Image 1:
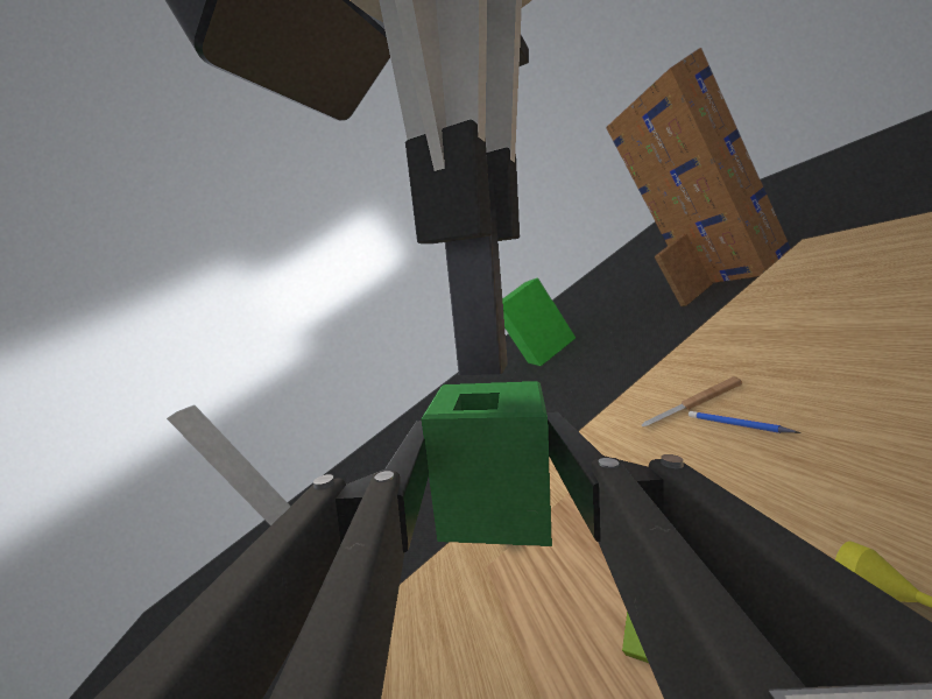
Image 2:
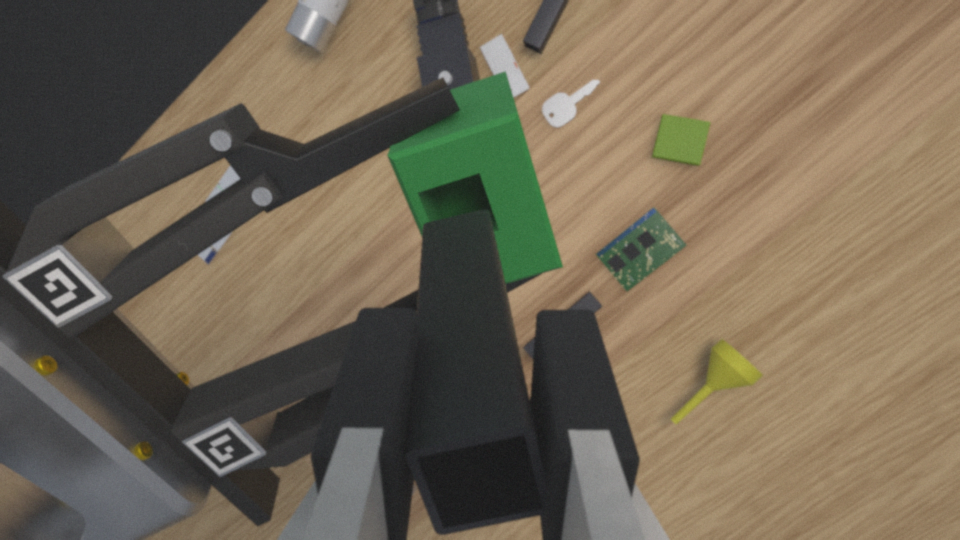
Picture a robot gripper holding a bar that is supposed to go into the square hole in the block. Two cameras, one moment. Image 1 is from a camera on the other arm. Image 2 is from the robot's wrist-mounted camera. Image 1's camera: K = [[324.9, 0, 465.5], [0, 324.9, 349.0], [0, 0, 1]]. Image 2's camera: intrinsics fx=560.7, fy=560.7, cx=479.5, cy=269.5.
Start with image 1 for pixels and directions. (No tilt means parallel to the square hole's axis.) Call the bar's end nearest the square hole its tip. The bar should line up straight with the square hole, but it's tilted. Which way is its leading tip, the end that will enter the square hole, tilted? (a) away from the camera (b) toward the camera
b
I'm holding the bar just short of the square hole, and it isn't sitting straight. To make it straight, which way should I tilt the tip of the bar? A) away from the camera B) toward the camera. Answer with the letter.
A
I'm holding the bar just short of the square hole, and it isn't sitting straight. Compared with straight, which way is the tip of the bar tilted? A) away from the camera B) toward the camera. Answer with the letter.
B
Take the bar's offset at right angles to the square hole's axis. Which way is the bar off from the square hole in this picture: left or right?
right
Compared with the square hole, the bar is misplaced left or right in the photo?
Right
